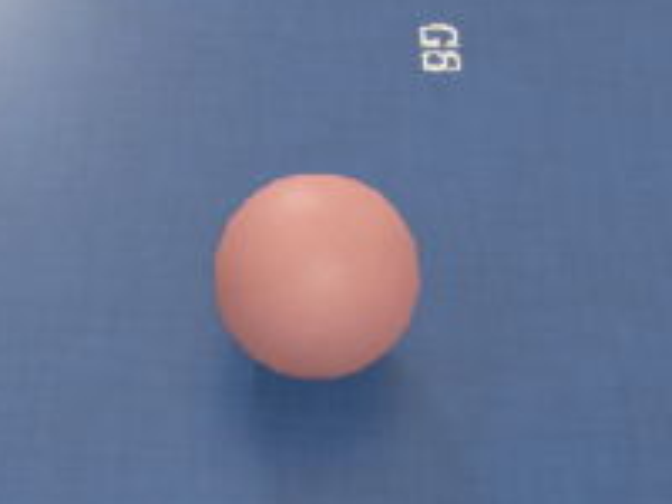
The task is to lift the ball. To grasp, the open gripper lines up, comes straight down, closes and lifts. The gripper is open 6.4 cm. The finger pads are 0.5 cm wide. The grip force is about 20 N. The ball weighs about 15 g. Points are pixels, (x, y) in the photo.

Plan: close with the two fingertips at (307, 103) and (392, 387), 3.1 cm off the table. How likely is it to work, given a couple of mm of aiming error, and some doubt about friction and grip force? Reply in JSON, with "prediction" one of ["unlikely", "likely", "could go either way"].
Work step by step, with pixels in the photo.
Way in: clear.
The fingers overlap it by 0.6 cm from their tips.
They meet a corner or a slope.
That's too steep for friction to hold.
Answer: {"prediction": "unlikely"}
